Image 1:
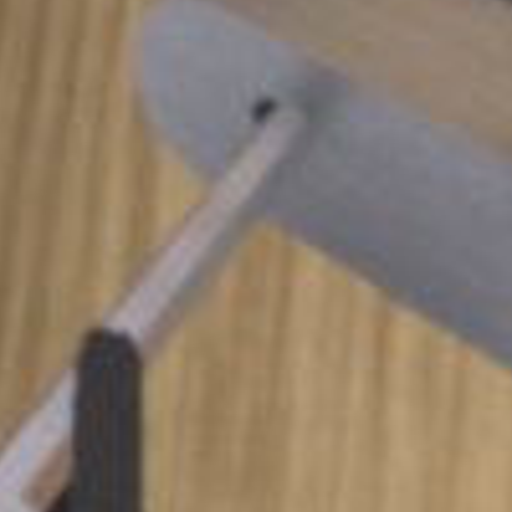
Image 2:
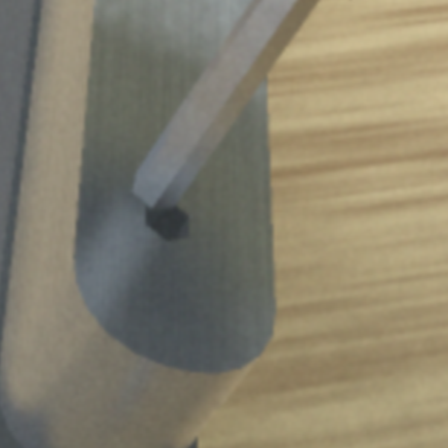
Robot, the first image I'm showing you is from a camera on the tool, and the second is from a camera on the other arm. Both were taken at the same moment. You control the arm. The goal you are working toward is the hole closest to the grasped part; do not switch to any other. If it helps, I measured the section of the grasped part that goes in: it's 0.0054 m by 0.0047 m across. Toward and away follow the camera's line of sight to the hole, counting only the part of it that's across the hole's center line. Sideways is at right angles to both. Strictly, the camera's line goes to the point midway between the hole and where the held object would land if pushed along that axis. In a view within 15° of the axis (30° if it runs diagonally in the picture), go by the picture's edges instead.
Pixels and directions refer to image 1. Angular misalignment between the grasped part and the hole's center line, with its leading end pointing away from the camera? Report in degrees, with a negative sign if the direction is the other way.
-1
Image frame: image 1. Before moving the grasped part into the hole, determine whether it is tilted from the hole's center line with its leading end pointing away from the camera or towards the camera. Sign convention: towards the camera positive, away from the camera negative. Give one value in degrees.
+1
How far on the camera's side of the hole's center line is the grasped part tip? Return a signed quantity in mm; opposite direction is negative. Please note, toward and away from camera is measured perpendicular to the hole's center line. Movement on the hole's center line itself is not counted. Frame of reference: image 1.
+2.9
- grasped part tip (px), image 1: (295,123)
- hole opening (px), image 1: (274,122)
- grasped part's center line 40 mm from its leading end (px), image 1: (52,438)
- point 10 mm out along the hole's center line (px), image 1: (226,183)
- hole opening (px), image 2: (167,220)
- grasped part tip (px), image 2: (153,191)
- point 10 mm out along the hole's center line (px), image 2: (207,160)
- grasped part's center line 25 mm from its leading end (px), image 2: (260,36)
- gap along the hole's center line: 0.6 mm
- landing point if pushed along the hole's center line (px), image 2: (151,195)
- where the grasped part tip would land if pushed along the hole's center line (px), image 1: (298,119)
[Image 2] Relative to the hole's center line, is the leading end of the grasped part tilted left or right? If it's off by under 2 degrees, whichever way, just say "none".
none
